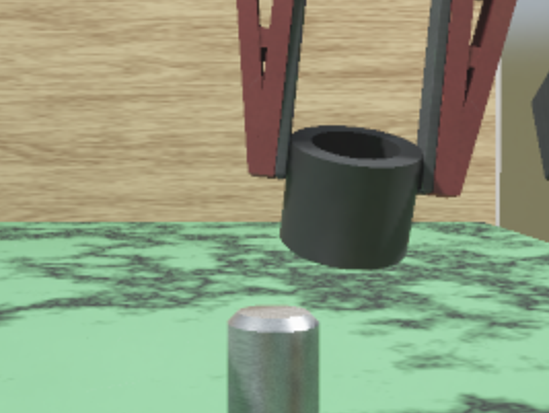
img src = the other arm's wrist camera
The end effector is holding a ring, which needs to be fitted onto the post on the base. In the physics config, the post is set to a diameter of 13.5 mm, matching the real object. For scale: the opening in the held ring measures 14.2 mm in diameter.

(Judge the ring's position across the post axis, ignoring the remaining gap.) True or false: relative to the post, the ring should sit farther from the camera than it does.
False
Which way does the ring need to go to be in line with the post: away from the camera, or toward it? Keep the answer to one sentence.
It needs to go toward the camera.
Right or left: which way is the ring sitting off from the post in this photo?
right
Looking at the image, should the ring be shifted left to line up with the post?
Yes
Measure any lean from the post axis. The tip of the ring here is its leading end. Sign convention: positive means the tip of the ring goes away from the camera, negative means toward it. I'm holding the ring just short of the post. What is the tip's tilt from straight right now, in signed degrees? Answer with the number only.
17
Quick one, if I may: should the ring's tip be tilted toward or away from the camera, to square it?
Toward
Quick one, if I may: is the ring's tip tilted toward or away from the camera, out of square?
Away
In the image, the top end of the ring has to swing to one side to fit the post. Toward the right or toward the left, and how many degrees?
Toward the left, 7°
